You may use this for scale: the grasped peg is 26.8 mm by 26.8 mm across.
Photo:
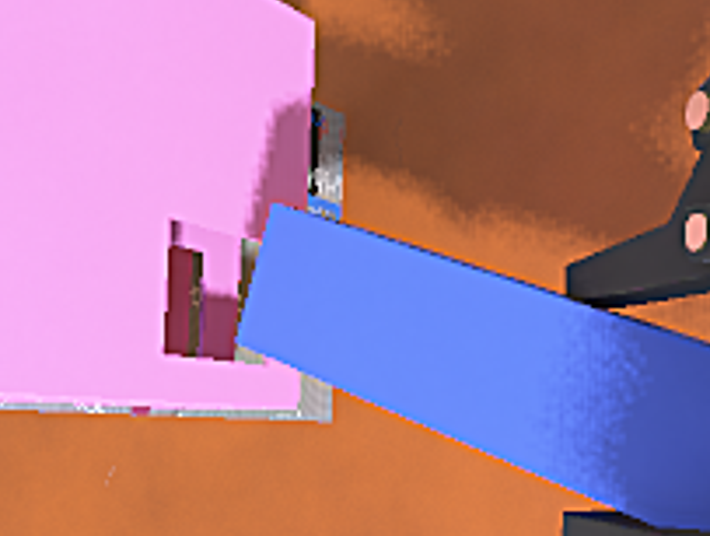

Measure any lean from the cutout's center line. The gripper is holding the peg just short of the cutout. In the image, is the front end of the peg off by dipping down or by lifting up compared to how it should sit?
up
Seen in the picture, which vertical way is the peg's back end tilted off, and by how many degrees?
Down, 19°
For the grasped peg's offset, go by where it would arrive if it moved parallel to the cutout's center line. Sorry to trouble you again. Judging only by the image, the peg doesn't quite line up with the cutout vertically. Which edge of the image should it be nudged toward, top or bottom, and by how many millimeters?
Bottom, 1.5 mm
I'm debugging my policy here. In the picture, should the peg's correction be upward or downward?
Downward
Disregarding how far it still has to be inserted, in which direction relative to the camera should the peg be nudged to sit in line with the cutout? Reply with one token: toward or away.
away
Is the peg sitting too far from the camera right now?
No
